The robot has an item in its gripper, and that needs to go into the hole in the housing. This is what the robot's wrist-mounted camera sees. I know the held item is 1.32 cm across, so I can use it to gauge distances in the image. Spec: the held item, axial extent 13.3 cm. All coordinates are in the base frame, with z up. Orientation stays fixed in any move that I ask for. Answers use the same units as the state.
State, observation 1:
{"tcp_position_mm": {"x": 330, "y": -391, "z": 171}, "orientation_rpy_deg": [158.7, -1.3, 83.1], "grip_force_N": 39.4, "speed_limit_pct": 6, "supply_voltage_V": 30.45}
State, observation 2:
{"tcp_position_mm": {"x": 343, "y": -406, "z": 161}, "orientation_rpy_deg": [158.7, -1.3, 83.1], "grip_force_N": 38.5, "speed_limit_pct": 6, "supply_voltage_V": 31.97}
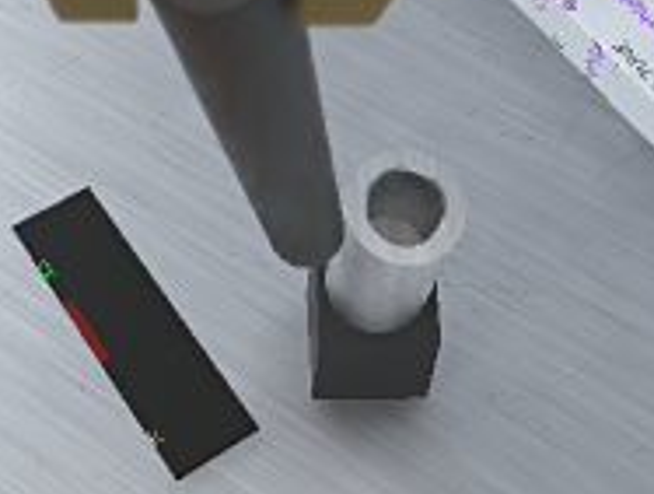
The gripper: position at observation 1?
{"x": 330, "y": -391, "z": 171}

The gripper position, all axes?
{"x": 343, "y": -406, "z": 161}
